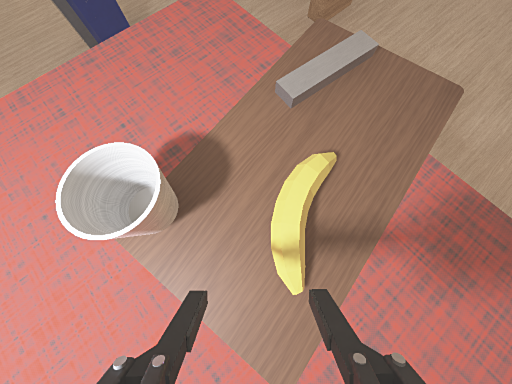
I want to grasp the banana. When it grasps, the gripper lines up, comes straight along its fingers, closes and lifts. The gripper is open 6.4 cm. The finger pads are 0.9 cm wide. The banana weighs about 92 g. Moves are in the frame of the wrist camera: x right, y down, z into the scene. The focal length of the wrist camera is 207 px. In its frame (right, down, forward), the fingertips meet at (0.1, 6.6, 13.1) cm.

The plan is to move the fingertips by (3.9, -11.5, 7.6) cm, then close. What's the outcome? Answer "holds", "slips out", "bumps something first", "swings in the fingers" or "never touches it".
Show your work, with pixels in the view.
Open fingertips: (264, 143) and (328, 142)
Their height above the table: 4.4 cm
Way in: clear.
Between the pads: nothing. They close 2.9 cm to the side of it.
Answer: never touches it

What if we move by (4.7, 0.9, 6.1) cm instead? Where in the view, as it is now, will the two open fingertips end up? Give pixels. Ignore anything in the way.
(273, 273) and (342, 272)

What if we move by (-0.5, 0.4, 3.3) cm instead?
(210, 280) and (291, 279)

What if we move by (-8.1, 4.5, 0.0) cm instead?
(80, 367) and (181, 366)

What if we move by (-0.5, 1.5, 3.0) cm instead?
(209, 297) and (292, 296)
